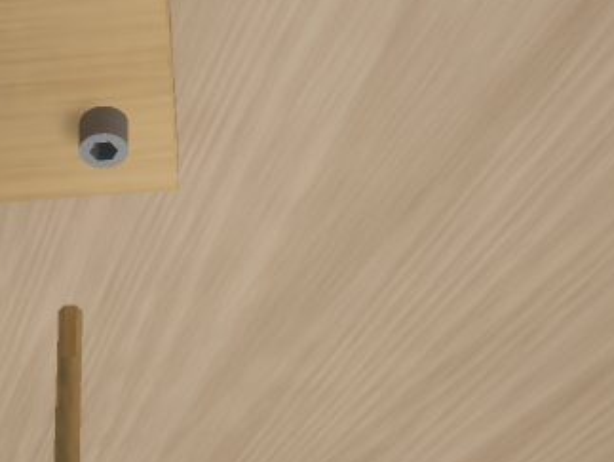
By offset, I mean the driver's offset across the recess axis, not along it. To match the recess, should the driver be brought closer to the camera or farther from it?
Closer

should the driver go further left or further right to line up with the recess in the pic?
further right

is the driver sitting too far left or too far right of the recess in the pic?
too far left

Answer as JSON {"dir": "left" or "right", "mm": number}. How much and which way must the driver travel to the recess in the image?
{"dir": "right", "mm": 5.4}

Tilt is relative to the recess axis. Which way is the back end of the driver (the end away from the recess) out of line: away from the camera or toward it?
Away from the camera

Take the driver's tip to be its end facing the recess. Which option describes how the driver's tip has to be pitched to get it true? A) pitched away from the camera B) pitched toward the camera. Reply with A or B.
A
